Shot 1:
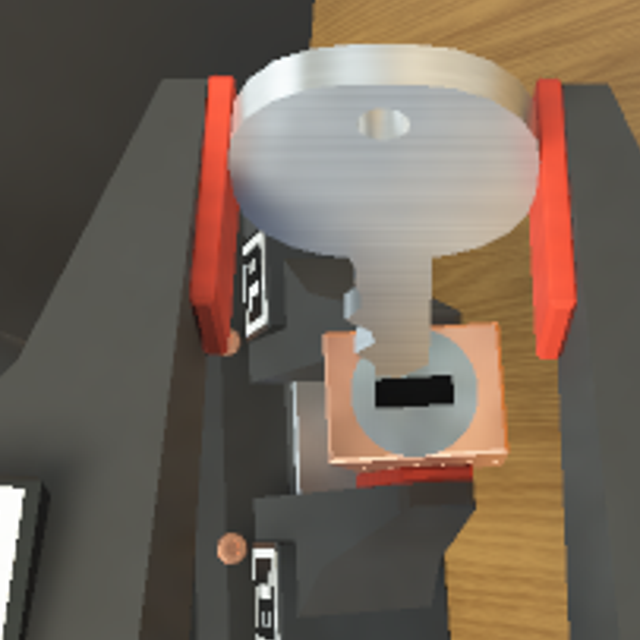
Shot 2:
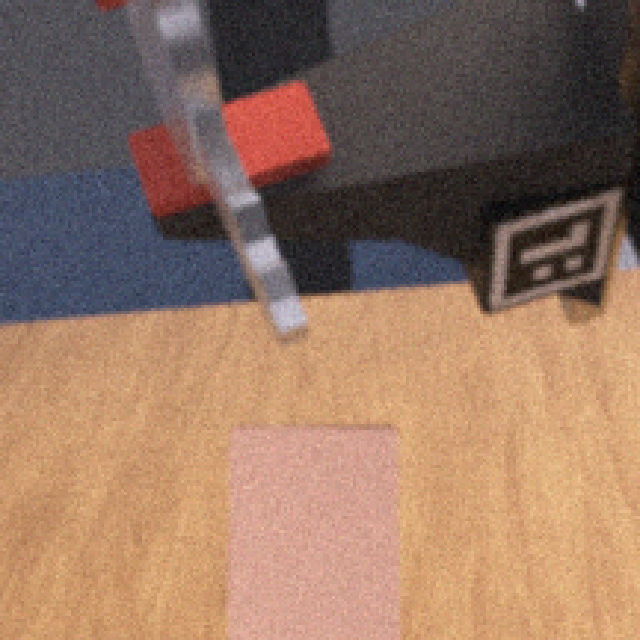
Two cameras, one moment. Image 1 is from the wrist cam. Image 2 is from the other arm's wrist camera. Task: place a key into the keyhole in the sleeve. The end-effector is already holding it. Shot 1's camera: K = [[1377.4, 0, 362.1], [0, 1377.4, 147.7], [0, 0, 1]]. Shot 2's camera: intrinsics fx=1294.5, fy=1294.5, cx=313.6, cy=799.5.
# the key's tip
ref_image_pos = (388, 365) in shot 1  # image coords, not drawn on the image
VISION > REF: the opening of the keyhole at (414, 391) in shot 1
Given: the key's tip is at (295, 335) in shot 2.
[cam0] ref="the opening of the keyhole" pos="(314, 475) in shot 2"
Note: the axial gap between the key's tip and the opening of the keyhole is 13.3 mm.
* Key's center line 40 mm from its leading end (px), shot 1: (383, 135)
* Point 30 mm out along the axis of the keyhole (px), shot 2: (314, 192)
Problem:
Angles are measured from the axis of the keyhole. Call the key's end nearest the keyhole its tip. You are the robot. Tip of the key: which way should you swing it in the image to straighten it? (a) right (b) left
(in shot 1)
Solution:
a
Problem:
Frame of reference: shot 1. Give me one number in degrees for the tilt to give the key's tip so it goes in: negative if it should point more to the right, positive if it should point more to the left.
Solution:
-3°
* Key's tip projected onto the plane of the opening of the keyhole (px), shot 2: (294, 465)
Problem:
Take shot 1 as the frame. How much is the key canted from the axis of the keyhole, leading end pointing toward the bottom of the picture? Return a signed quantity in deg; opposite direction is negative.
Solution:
21
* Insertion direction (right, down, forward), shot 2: [0.00, 0.98, -0.20]
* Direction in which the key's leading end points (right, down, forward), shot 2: [0.35, 0.90, -0.26]
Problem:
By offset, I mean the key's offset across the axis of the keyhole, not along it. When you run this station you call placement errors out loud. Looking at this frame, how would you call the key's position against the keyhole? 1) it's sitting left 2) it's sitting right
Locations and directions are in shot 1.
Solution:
1
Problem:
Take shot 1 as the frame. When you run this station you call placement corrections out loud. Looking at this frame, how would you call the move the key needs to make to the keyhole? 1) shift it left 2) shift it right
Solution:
2
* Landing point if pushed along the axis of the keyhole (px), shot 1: (395, 377)
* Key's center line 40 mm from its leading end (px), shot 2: (159, 20)
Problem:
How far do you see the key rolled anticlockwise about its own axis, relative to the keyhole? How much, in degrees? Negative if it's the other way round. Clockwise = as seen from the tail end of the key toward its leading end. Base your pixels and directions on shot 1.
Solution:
-3
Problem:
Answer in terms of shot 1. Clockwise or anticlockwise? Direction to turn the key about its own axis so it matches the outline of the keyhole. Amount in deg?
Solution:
Anticlockwise, 3°
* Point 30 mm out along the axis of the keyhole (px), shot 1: (399, 364)
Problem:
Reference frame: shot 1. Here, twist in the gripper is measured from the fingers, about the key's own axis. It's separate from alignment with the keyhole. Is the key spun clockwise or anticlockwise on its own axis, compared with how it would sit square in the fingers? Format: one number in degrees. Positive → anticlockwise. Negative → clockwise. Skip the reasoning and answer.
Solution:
0
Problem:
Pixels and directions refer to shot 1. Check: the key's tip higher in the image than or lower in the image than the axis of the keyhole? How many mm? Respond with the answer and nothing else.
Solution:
Higher, 2 mm
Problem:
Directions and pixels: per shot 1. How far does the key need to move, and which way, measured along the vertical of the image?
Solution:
2 mm toward the bottom
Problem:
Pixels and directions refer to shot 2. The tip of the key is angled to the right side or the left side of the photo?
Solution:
It is angled to the right side.
